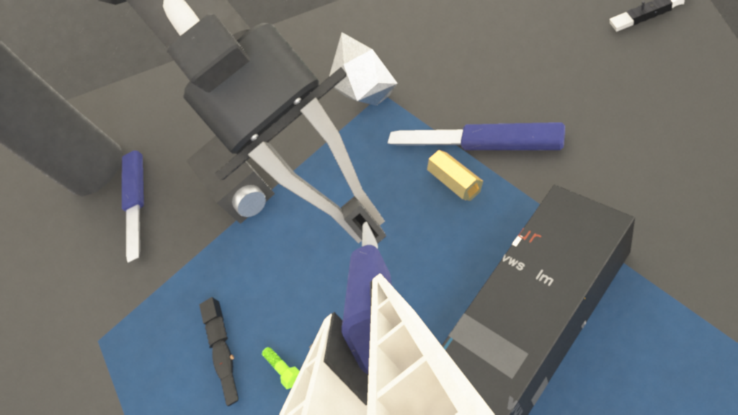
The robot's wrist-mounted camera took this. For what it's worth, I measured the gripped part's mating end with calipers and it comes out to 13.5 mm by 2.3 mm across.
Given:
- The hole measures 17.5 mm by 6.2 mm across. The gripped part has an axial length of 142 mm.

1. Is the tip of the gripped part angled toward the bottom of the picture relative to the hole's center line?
no
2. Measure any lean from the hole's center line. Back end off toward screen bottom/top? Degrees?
Toward screen bottom, 4°
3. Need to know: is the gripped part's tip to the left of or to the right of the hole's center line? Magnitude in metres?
right, 0.0023 m
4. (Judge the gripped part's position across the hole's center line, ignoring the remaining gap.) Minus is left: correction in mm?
-2.3 mm
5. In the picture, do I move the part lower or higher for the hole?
Move it higher in the picture.
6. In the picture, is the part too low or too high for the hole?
It's too low in the picture.
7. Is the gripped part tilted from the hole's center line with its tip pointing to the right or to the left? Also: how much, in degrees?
right, 5 deg
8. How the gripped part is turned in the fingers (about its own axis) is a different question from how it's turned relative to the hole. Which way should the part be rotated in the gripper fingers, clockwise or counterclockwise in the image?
Counterclockwise
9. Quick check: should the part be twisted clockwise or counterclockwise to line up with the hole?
counterclockwise
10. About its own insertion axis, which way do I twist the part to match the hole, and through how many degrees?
Counterclockwise, through 14 degrees.
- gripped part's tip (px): (370, 231)
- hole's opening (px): (365, 227)
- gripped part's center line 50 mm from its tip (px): (370, 256)
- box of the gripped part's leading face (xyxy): [364, 221, 375, 240]
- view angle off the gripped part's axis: 14 deg
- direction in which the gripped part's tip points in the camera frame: [0.00, -0.19, 0.98]
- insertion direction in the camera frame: [-0.09, -0.13, 0.99]
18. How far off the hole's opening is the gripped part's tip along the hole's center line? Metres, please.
Unclear from nearly end-on: roughly 0.0000 to 0.0240 m. A side view would settle it.
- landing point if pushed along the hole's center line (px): (369, 229)
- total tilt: 6 deg
